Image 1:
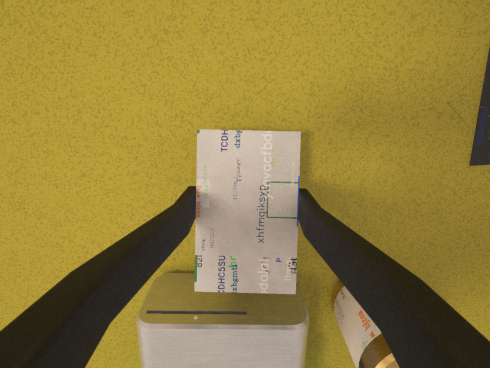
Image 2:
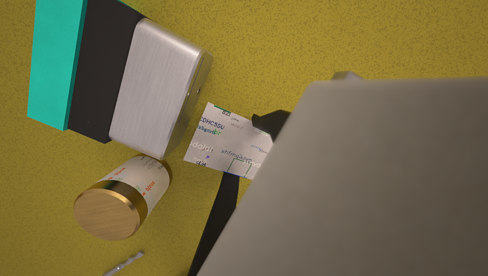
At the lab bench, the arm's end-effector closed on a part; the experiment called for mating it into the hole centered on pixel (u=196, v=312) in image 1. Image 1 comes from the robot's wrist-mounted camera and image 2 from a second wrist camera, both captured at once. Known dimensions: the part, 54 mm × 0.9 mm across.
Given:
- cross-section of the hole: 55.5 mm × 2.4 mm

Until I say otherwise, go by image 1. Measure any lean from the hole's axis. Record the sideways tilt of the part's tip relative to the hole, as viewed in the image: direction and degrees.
Left, 2°

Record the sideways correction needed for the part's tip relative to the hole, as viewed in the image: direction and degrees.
Right, 2°

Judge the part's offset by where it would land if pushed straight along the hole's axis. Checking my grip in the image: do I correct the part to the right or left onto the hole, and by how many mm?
Left, 26.2 mm

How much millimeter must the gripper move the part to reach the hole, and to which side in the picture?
26.2 mm to the left

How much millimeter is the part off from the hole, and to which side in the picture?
26.2 mm to the right

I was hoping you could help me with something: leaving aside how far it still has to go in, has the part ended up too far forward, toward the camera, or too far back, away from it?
forward

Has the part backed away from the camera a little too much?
No

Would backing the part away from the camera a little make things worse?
No

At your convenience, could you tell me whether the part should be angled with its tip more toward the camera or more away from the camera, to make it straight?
Away

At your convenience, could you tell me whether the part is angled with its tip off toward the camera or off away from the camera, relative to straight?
Toward

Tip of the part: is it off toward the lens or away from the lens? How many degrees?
Toward the lens, 15°
